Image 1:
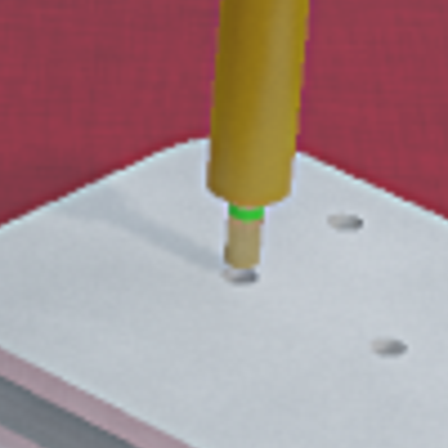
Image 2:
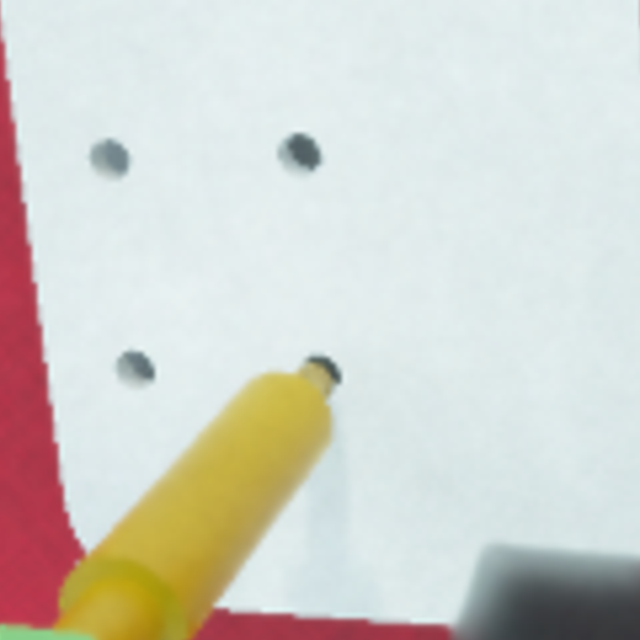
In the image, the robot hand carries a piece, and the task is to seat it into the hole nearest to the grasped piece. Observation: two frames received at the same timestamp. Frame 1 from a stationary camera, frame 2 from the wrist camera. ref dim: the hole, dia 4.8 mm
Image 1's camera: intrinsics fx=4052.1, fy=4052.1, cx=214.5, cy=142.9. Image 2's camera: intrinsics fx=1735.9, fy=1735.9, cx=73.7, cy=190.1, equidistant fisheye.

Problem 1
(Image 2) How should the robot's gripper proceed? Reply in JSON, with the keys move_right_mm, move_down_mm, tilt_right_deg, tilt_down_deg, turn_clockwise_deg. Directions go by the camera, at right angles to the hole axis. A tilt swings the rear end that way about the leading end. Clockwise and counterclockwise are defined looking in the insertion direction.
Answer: {"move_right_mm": 0.1, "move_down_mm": 0.0, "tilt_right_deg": 0, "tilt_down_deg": 0, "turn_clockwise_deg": 0}
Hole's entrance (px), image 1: (240, 276)
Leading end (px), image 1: (241, 261)
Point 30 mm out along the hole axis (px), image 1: (259, 66)
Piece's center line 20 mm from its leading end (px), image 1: (254, 122)
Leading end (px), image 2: (312, 383)
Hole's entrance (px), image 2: (319, 375)
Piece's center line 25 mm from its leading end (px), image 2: (235, 478)
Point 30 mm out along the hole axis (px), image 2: (226, 490)
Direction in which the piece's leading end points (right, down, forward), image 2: [0.41, -0.26, 0.88]
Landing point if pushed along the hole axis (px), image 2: (318, 375)
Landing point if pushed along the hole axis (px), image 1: (240, 275)
